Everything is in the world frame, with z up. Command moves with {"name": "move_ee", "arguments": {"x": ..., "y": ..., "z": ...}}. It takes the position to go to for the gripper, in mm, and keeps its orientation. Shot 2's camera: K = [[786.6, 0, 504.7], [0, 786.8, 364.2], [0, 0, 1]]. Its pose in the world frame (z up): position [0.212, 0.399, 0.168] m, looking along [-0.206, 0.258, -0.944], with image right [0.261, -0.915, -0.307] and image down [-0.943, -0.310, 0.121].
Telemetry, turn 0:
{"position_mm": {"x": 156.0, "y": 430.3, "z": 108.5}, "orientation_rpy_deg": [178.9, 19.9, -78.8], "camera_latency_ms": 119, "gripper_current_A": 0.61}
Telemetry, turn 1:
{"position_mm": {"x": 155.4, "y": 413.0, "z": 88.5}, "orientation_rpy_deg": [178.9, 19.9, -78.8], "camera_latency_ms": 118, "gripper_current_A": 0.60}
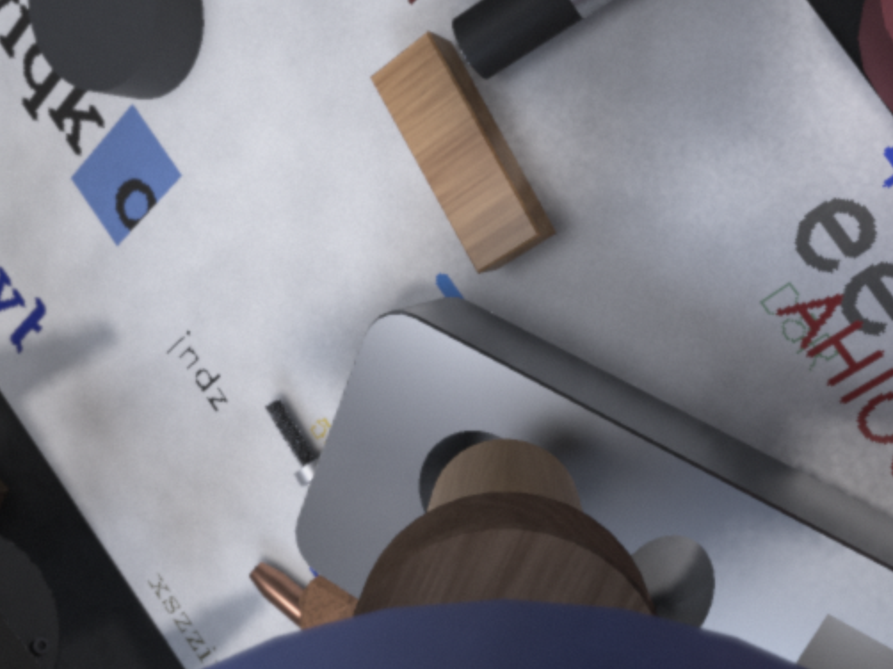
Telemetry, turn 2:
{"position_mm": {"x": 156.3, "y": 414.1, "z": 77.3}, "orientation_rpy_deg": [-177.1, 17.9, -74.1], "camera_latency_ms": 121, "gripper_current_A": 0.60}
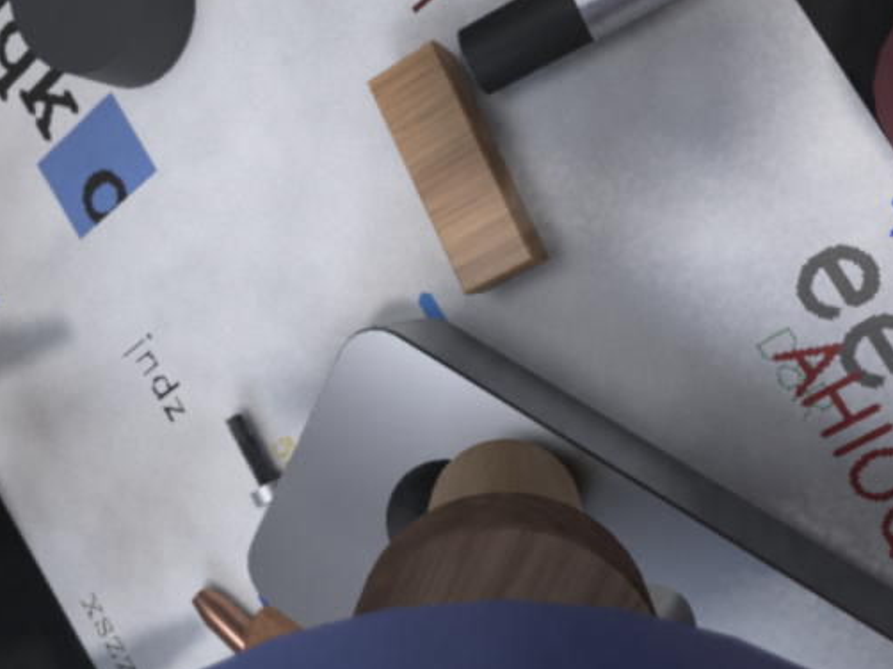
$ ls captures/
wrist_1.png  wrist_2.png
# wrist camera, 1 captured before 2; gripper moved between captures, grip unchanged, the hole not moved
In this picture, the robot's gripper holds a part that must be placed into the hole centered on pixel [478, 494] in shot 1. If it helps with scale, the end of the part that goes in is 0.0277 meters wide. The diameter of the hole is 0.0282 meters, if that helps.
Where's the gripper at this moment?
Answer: {"x": 156.3, "y": 414.1, "z": 77.3}

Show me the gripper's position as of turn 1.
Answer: {"x": 155.4, "y": 413.0, "z": 88.5}
